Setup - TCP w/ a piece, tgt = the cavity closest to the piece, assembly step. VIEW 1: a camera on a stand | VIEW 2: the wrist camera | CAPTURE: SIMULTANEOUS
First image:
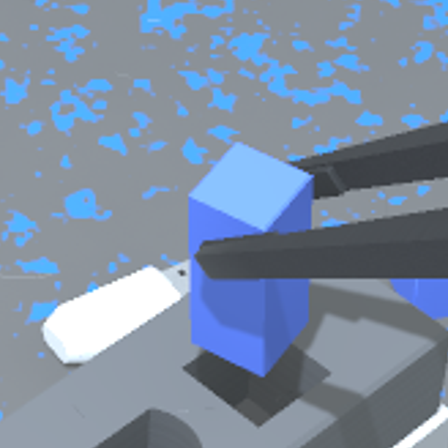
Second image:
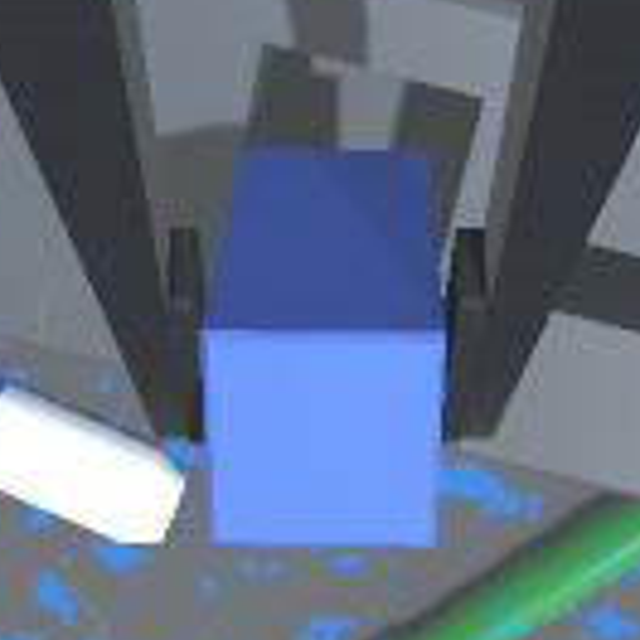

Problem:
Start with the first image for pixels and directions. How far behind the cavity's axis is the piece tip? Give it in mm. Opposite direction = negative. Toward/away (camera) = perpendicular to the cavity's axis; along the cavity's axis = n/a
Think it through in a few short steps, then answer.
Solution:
The first image: tip at [249, 334], cavity at [257, 370]
The second image: tip at [334, 239], cavity at [347, 183]
Let g be the gap along the axis, d the offset away from the first image's camera, and s the offset to the right in the first image
s ≈ -2.4 mm
In the first image it looks 7.7 mm out along the axis: 0.68 g + 0.73 d = 7.7
In the second image it looks 0.4 mm across the axis (right is positive): -0.71 d - 0.7 s = 0.4
Solving: g = 9.4 mm, d = 1.8 mm
Final answer: 1.8
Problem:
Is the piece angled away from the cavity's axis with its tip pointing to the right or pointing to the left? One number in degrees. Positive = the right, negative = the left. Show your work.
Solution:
Tip at [249, 334]
30 mm back along its center line: [250, 238]
If it were straight, that would be at [259, 233]
The difference has a component of 8.6 px to the left
At about 4.88 px/mm, that's 8.6 / 4.88 = 1.8 mm
Its rear end leans asin(1.8 / 30) = 3° that way, so its tip points to the right
Final answer: 3
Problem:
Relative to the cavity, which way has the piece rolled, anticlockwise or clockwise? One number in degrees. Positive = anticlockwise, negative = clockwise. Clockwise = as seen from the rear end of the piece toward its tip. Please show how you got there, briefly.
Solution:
Across its tip, its midline runs from [216, 317] to [283, 350]
Matched to the cavity, that would run from [221, 313] to [278, 355]
So it's rolled about 12° anticlockwise
Final answer: 12
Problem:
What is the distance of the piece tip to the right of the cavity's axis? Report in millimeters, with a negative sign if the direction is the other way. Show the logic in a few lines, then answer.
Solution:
Tip at [249, 334], cavity at [257, 370]
Gap along the axis ≈ 9.3 mm
Pushed straight in, it lands at [246, 363]
Its miss has a component of 10.9 px to the left
Scale that way ≈ 4.63 px/mm
Offset = 10.9 / 4.63 = 2.4 mm
Final answer: -2.4
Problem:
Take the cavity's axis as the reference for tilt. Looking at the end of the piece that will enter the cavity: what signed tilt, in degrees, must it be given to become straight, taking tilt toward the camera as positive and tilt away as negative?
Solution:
3°
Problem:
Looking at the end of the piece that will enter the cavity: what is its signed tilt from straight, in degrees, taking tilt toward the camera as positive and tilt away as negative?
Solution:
-3°
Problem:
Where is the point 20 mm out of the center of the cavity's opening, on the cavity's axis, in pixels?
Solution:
[263, 306]
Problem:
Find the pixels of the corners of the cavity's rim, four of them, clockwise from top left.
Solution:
[181, 368], [255, 316], [332, 373], [258, 427]
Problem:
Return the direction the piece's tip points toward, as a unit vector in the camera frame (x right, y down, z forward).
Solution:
[-0.03, 0.65, 0.76]
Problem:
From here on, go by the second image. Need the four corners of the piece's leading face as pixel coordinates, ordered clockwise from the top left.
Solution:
[247, 152], [421, 154], [414, 320], [251, 318]
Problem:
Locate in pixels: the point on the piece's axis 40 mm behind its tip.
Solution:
[324, 411]
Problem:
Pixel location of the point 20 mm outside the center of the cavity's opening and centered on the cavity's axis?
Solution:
[328, 244]
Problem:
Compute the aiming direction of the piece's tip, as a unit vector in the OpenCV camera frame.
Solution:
[0.03, -0.59, 0.81]
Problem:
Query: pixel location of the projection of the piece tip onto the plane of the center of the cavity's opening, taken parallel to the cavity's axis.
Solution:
[342, 211]
